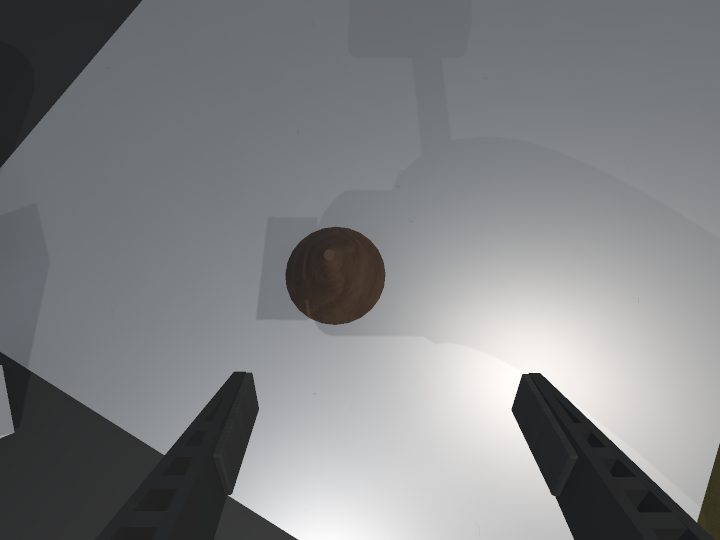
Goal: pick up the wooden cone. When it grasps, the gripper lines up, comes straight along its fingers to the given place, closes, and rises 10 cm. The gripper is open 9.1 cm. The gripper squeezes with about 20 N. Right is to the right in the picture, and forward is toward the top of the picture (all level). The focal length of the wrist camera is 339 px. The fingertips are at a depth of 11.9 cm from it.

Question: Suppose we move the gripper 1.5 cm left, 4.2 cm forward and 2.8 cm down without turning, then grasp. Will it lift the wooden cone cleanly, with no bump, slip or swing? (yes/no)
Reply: no

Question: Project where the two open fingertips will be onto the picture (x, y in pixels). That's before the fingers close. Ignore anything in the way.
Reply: (248, 285) and (447, 286)

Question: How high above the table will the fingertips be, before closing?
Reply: 1.8 cm
